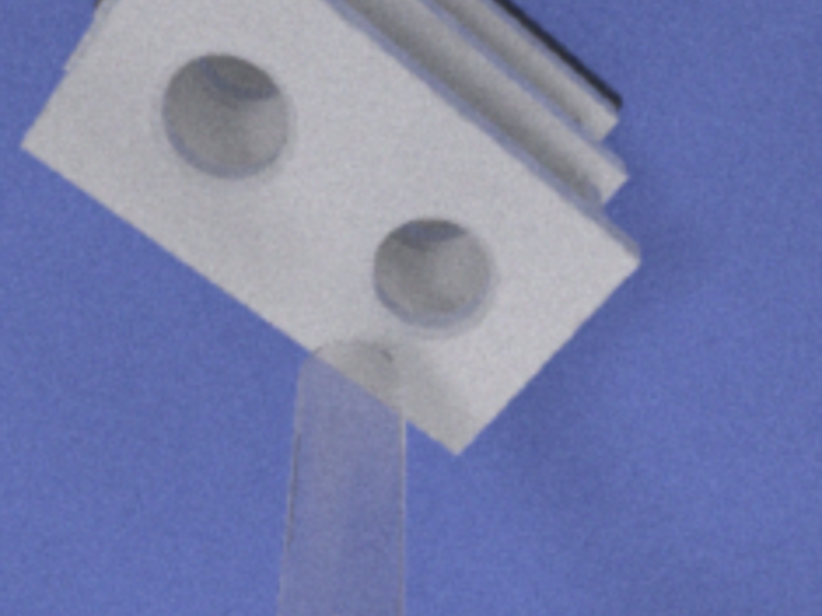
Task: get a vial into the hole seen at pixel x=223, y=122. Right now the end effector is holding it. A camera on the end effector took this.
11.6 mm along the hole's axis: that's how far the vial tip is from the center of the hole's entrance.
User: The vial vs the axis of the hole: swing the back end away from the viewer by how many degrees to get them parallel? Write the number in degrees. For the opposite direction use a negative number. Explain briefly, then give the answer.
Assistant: Tip at [351, 381]
30 mm back along its center line: [345, 525]
If it were straight, that would be at [335, 513]
The difference has a component of 10.2 px away from the viewer
At about 7.32 px/mm, that's 10.2 / 7.32 = 1.4 mm
Its back end leans asin(1.4 / 30) = 3° that way, so its tip points toward the viewer
So: -3

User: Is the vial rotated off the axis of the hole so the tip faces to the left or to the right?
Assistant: Left

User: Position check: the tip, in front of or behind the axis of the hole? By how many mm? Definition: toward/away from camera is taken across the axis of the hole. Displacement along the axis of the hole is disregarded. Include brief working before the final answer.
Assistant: Tip at [351, 381], hole at [223, 122]
Gap along the axis ≈ 11.6 mm
Pushed straight in, it lands at [357, 338]
Its miss has a component of 176.4 px away from the viewer
Scale that way ≈ 7.34 px/mm
Offset = 176.4 / 7.34 = 24.0 mm
So: 24.0 mm behind

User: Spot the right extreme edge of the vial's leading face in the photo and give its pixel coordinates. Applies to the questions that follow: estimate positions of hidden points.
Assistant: [398, 391]

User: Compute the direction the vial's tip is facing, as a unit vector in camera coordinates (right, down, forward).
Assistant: [-0.05, -0.69, 0.72]

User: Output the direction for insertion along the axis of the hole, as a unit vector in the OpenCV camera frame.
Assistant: [-0.01, -0.64, 0.76]

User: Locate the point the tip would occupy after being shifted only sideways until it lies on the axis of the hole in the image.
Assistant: [211, 159]
